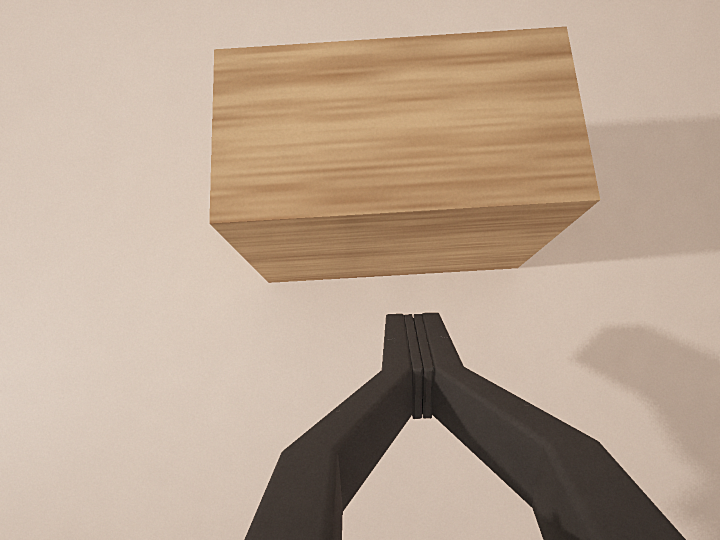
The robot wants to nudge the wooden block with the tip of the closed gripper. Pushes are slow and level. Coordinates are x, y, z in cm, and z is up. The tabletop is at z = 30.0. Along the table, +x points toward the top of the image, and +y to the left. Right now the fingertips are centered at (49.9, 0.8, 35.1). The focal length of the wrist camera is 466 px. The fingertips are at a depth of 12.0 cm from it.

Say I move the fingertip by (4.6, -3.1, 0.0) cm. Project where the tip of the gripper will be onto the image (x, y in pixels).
(517, 170)

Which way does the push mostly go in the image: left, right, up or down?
up

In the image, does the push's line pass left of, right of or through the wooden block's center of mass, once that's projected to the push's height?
Right of it

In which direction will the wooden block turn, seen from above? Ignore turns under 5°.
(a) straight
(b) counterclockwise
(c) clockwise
b

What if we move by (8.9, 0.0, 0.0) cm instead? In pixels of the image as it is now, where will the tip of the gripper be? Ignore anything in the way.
(404, 42)

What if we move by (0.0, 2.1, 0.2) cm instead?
(331, 335)

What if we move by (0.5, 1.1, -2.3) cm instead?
(369, 328)

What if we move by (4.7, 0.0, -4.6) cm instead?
(399, 223)
